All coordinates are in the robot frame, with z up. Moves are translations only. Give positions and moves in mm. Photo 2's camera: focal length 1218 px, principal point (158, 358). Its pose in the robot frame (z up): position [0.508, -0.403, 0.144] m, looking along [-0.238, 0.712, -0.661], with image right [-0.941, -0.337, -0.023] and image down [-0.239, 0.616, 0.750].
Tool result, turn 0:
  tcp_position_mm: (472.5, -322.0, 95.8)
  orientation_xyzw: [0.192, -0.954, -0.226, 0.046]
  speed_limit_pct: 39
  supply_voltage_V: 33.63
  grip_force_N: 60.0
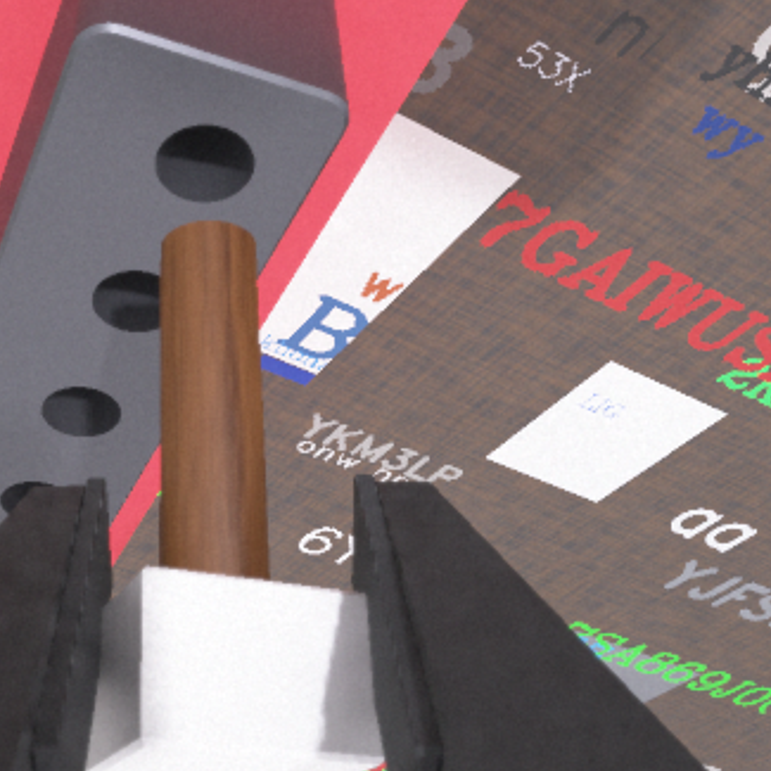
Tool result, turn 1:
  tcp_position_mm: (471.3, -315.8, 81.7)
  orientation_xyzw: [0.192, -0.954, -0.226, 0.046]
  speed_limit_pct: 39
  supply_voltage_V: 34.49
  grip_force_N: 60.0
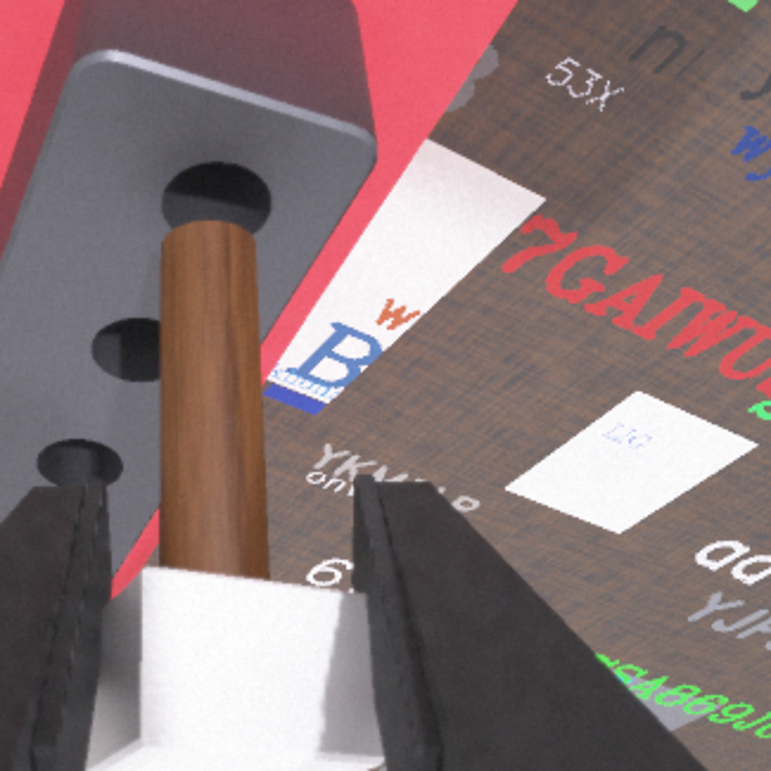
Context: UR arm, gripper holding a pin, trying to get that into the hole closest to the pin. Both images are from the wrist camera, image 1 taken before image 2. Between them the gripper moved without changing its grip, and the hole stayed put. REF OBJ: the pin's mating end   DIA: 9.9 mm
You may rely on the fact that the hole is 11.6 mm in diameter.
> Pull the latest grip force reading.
60.0 N
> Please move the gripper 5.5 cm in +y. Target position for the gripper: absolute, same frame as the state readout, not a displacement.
(471.3, -260.8, 81.7)
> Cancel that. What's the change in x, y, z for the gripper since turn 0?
(-1.2, 6.2, -14.1)
